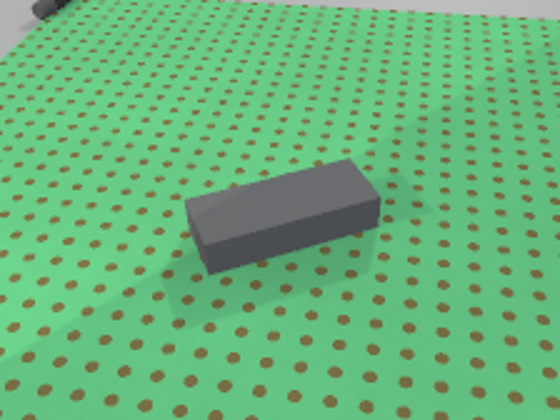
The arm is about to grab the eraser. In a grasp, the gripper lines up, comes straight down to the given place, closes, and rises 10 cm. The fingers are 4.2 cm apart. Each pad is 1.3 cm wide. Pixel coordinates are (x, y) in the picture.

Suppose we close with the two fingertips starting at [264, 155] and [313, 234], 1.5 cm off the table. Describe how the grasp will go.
The fingers miss it, and close on air.
